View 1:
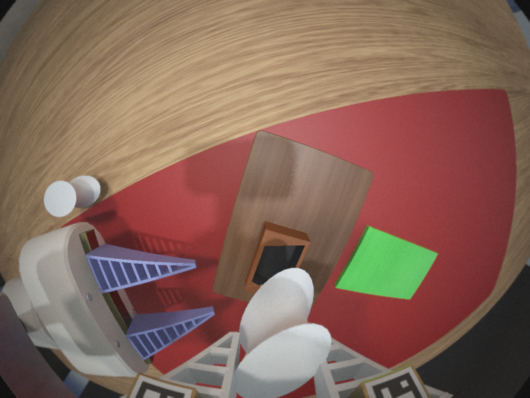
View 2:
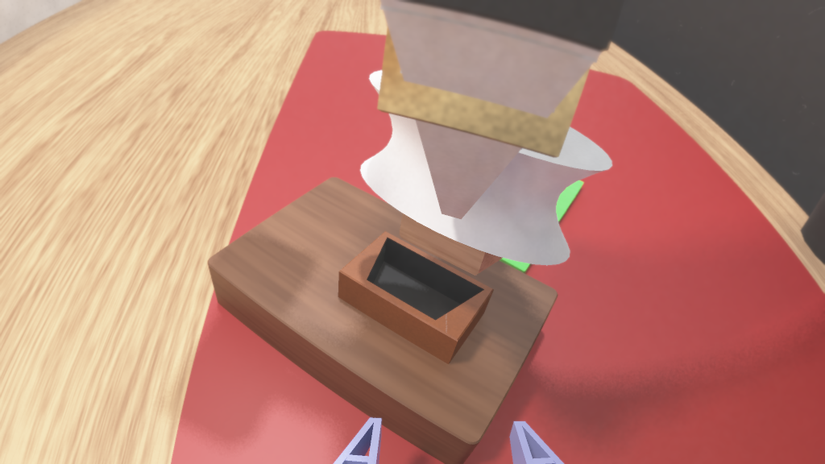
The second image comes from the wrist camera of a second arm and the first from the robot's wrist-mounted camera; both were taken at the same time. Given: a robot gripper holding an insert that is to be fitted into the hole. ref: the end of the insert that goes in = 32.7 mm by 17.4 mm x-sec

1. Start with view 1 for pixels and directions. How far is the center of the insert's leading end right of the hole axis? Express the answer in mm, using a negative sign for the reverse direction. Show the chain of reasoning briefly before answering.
Leading end at [272, 305], hole at [275, 269]
Gap along the axis ≈ 20.3 mm
Pushed straight in, it lands at [271, 279]
Its miss has a component of 4.9 px left
Scale that way ≈ 1.91 px/mm
Offset = 4.9 / 1.91 = 2.6 mm
Answer: -2.6
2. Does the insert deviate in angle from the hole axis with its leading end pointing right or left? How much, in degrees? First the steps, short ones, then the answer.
Leading end at [272, 305]
30 mm back along its center line: [275, 361]
If it were straight, that would be at [275, 361]
The difference has a component of 0.1 px right
At about 3.01 px/mm, that's 0.1 / 3.01 = 0.0 mm
Its back end leans asin(0.0 / 30) = 0° that way
Answer: 0°
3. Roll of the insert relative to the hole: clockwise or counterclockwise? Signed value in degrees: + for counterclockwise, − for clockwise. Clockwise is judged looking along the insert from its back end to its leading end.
+1
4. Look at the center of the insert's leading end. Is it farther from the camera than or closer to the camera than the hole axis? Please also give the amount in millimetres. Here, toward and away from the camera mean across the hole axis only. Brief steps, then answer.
View 1: leading end at [272, 305], hole at [275, 269]
View 2: leading end at [452, 238], hole at [417, 280]
Let g be the gap along the axis, d the offset away from view 1's camera, and s the offset to the right in view 1
s ≈ -2.5 mm
In view 1 it looks 16.5 mm out along the axis: 0.55 g + 0.83 d + 0.02 s = 16.5
In view 2 it looks 12.2 mm out along the axis: 0.69 g - 0.01 d + 0.72 s = 12.2
Solving: g = 20.4 mm, d = 6.4 mm
Answer: Farther, 6.4 mm
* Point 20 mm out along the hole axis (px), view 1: [277, 294]
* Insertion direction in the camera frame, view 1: [0.00, -0.23, 0.97]
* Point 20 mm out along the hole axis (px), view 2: [429, 228]
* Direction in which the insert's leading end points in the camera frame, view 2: [-0.14, 0.75, 0.64]
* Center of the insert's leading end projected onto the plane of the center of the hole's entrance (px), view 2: [437, 291]
